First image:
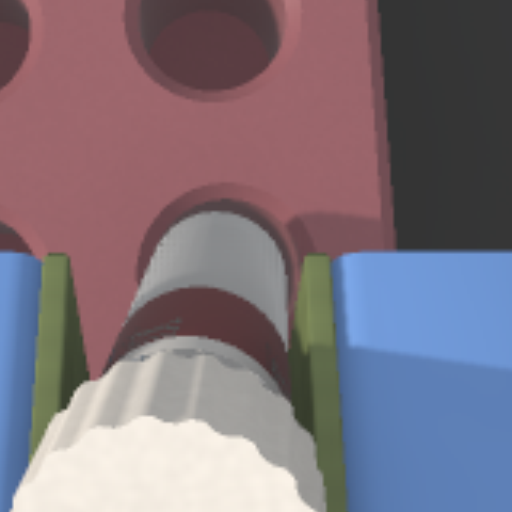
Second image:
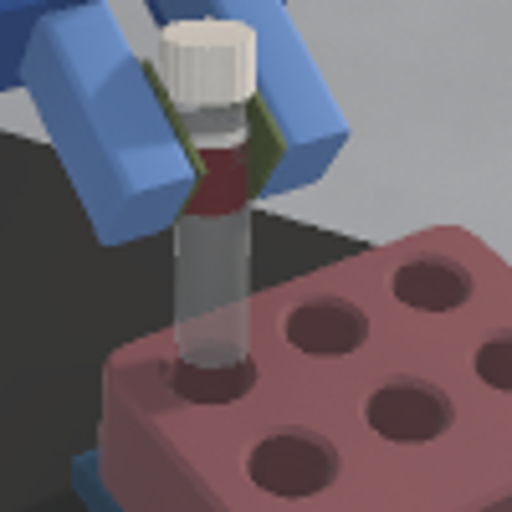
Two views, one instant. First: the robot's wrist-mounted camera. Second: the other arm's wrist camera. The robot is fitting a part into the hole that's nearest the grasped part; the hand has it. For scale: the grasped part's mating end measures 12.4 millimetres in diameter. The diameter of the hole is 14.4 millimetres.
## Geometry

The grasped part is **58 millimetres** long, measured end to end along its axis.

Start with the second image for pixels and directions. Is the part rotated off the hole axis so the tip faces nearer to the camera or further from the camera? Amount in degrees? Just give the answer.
Nearer, 16°
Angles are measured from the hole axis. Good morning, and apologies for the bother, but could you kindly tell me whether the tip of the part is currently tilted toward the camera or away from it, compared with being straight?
Toward
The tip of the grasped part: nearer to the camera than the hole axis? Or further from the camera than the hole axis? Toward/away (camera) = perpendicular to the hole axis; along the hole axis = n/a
Further
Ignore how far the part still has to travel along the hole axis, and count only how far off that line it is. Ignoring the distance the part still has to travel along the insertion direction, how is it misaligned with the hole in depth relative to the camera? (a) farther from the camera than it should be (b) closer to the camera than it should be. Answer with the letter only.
a
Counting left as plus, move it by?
0.6 mm
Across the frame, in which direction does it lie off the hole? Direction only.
right
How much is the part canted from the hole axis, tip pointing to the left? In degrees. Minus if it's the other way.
-6
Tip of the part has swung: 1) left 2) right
2
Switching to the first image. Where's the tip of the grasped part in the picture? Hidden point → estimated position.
(217, 276)
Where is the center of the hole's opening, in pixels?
(227, 273)
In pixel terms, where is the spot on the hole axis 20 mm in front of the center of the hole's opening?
(235, 260)
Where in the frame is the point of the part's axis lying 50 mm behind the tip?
(175, 505)
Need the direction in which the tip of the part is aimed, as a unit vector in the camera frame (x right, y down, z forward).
[0.07, -0.17, 0.98]
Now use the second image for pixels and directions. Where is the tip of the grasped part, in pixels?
(213, 353)
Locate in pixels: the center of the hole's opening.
(208, 371)
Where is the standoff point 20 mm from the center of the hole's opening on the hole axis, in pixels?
(216, 285)
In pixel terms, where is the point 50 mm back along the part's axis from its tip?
(208, 79)
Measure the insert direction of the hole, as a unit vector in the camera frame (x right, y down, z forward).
[-0.13, 0.74, 0.66]
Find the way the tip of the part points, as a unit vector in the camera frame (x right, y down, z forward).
[-0.02, 0.90, 0.44]
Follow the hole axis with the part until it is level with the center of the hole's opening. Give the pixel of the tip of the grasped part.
(212, 367)
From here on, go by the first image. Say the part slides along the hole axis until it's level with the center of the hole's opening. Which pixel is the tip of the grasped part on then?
(216, 278)
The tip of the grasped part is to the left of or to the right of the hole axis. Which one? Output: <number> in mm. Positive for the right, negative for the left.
-1.0
